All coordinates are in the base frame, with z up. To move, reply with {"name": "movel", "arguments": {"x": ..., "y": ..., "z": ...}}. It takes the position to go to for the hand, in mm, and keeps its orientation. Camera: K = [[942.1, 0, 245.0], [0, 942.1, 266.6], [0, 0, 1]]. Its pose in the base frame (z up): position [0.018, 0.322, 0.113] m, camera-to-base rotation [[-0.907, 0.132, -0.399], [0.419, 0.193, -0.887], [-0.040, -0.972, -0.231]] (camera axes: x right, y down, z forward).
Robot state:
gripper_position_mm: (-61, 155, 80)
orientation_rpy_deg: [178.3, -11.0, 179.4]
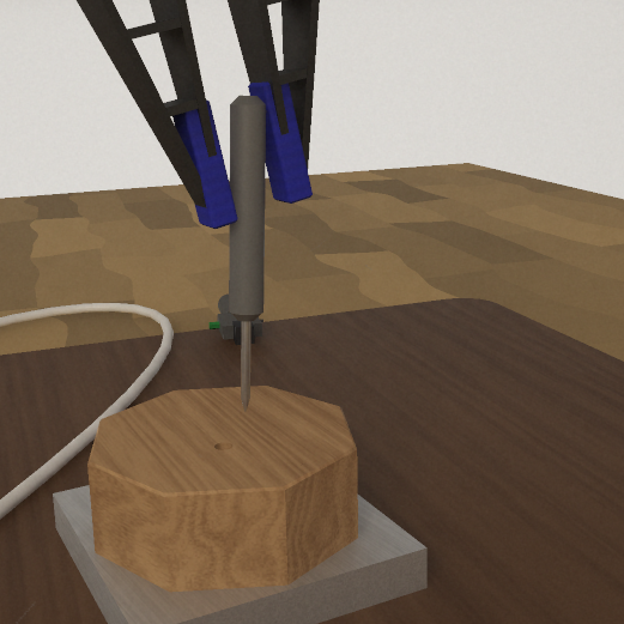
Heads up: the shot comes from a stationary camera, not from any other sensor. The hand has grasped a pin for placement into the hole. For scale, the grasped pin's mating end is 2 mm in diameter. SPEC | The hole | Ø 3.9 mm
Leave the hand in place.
{"name": "movel", "arguments": {"x": -61, "y": 155, "z": 80}}
